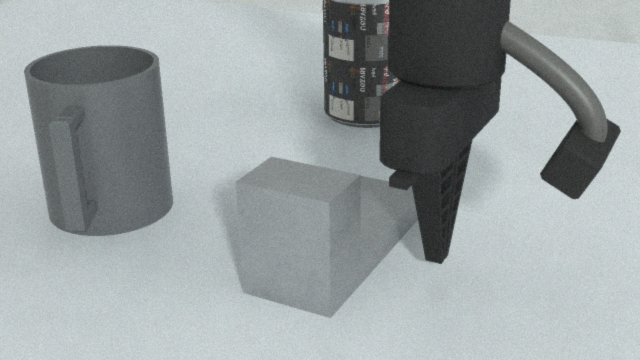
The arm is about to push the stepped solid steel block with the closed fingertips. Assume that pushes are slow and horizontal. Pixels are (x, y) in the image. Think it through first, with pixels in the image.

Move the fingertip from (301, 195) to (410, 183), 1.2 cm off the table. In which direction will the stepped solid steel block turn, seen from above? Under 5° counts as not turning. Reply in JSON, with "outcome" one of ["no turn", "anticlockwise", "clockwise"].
Center of mass: (323, 230)
Looking along the push, its line passes 7.4 cm left of the center of mass.
Pushing on the left turns it clockwise.
Answer: {"outcome": "clockwise"}
